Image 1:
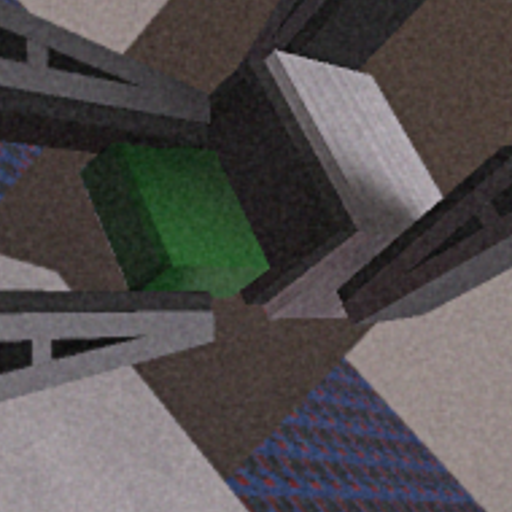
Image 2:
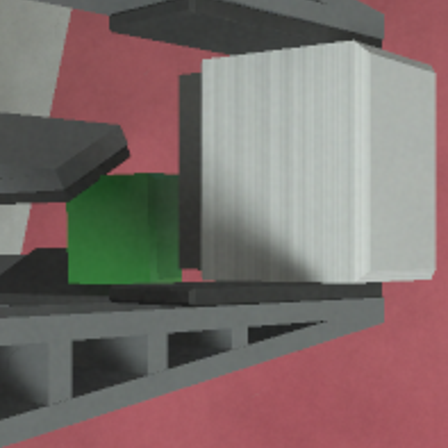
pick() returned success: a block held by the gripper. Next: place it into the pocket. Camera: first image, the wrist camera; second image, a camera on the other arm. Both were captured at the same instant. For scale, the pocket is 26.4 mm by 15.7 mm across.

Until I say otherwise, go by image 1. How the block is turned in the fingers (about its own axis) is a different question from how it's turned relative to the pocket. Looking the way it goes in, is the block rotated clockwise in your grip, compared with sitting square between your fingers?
No

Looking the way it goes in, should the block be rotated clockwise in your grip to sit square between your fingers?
Yes

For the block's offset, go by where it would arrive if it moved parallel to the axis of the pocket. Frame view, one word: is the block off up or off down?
down

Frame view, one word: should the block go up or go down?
up

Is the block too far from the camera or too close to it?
Too close to the camera, by 6 mm.
